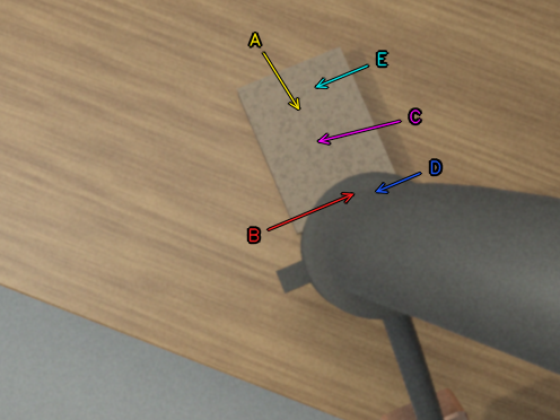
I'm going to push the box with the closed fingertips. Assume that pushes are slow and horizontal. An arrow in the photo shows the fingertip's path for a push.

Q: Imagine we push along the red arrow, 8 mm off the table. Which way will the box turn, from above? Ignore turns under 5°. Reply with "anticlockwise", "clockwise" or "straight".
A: anticlockwise
